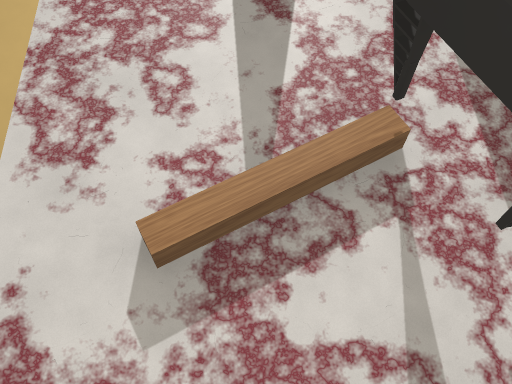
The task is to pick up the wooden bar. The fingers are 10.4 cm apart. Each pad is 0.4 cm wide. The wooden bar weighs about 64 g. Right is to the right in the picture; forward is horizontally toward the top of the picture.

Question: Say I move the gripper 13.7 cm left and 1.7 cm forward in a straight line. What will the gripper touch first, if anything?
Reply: Nothing
